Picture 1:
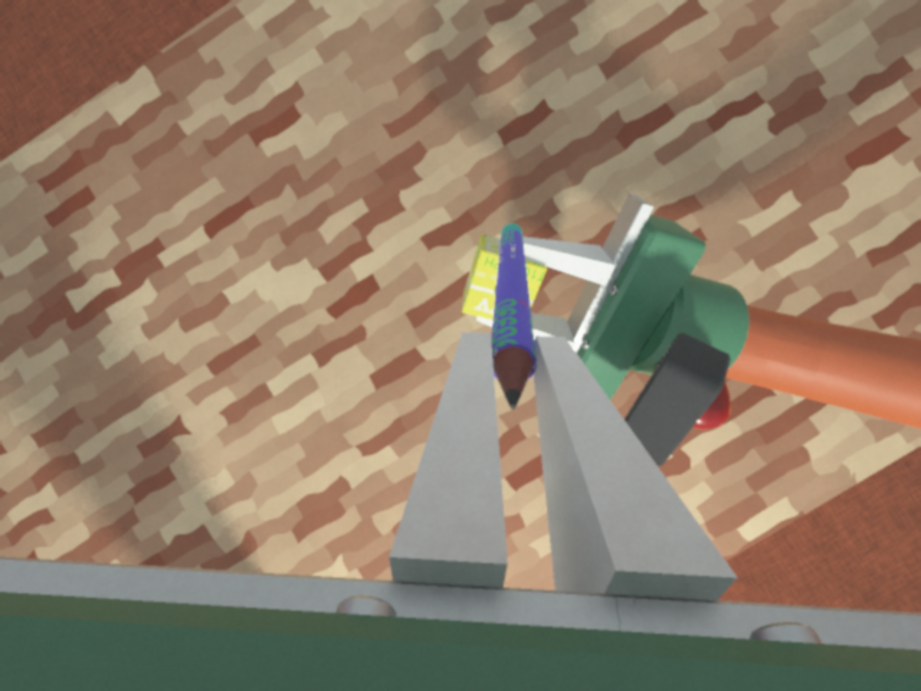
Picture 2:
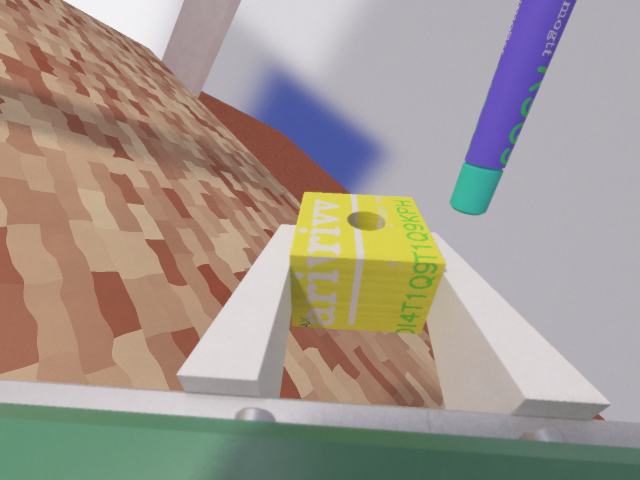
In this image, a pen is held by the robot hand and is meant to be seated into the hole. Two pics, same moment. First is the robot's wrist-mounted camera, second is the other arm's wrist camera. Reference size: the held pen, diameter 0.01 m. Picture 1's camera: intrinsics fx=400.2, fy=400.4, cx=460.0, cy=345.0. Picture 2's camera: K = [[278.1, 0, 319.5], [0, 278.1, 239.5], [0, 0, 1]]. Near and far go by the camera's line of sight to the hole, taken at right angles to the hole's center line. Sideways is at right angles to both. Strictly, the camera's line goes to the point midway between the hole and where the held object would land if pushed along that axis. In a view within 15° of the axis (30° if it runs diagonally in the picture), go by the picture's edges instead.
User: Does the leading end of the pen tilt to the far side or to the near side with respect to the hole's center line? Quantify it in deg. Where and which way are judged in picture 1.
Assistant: Far side, 5°
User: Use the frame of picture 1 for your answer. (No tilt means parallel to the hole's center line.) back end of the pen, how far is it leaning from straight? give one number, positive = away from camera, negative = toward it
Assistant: -5°
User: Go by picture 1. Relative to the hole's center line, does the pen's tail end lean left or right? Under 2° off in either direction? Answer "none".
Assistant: Left
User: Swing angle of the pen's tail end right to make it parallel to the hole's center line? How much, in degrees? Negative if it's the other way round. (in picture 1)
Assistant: 3
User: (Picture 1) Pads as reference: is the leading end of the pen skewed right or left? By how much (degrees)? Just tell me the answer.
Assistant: Right, 4°
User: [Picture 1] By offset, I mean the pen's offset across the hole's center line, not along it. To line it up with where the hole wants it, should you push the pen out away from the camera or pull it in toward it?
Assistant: Push out
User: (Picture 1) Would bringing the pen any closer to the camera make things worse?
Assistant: Yes
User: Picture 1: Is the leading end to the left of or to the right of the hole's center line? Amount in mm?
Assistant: Right, 7 mm
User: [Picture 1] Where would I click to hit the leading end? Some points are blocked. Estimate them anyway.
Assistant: [511, 233]
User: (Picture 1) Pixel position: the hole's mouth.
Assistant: [504, 290]
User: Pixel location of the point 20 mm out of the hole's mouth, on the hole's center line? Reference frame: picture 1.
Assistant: [506, 308]
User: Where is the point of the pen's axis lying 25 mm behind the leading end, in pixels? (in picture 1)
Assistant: [511, 247]
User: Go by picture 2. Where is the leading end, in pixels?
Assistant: [466, 209]
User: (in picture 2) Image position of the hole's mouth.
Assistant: [366, 220]
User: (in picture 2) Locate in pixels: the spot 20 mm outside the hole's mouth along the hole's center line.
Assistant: [376, 147]
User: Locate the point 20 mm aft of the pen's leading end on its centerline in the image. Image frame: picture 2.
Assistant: [494, 137]
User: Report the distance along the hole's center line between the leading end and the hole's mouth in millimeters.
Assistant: 2 mm
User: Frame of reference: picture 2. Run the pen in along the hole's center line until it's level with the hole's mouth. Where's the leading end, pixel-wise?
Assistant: [464, 215]
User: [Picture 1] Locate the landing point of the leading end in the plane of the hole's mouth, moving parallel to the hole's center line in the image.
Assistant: [511, 232]
